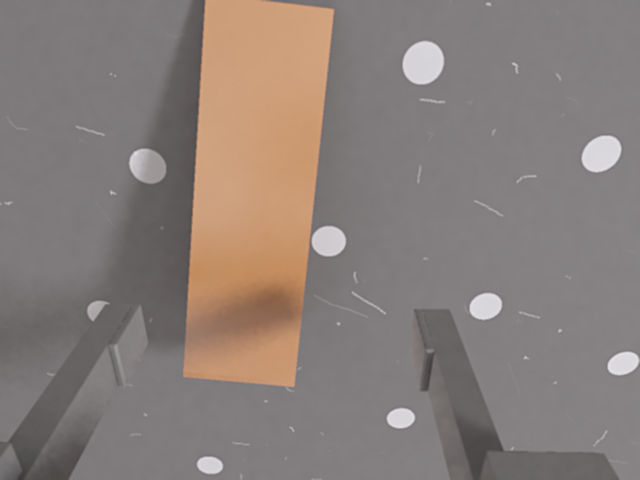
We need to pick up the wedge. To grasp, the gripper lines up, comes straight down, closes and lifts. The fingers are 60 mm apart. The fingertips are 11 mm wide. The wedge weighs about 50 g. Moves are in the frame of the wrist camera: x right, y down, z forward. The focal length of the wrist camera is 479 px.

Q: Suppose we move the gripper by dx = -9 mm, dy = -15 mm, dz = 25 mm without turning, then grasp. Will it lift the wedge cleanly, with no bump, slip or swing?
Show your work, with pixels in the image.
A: Open fingertips: (146, 254) and (362, 257)
Their height above the table: 20 mm
Way in: clear.
The fingers overlap it by 4 mm from their tips.
Width at the pads: 32 mm
Once gripped, the pads press on it about 10° from head-on.
Weight: about 50 g
Center of mass: (254, 239), 1 mm horizontally from the middle of where it's gripped
The pads can hold that.
Answer: Yes.

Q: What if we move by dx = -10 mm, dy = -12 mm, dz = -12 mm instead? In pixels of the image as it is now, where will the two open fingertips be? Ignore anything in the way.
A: (73, 274) and (374, 279)

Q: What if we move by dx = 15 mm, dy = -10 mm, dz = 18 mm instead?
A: (227, 273) and (455, 277)
